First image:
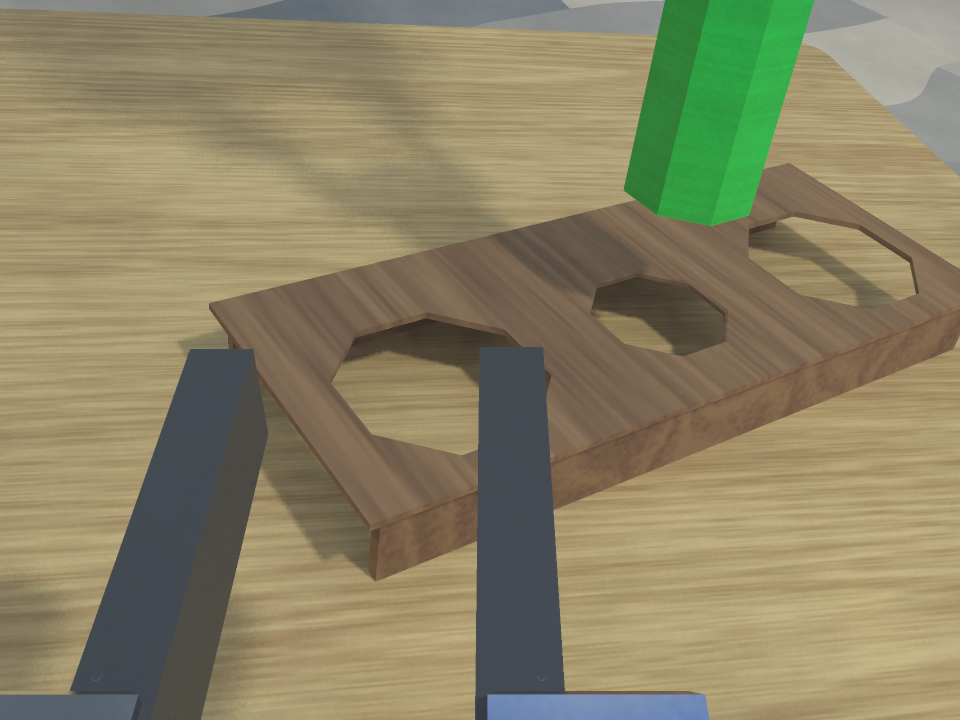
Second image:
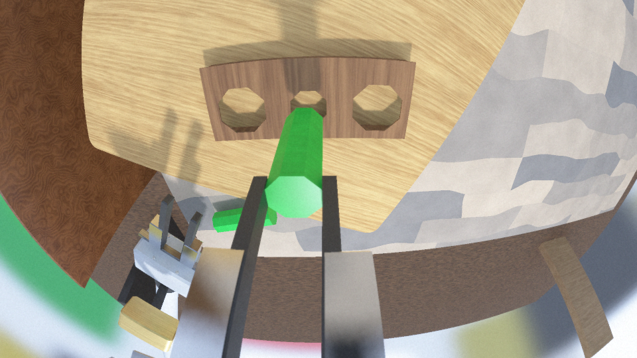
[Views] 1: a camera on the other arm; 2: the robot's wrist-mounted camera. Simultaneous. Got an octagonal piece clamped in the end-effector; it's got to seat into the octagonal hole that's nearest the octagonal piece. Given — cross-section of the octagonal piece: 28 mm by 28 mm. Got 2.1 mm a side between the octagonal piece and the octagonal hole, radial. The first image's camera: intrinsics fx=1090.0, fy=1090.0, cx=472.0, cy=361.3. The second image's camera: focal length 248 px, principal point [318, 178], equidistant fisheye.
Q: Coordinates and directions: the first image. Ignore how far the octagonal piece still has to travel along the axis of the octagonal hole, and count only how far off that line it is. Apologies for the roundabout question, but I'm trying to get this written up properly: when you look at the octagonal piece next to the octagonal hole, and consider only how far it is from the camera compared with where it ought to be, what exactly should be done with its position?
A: Move it farther from the camera
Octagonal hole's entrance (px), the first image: [659, 310]
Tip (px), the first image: [687, 190]
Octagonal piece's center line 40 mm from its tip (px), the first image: [732, 16]
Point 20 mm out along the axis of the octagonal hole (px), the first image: [677, 241]
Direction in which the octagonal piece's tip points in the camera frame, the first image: [-0.11, 0.78, 0.61]
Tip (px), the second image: [304, 124]
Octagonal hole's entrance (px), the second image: [308, 108]
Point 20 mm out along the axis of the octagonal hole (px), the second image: [307, 117]
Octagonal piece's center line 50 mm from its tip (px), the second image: [299, 160]
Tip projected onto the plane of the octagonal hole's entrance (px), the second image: [307, 108]
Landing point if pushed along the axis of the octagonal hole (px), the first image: [655, 312]
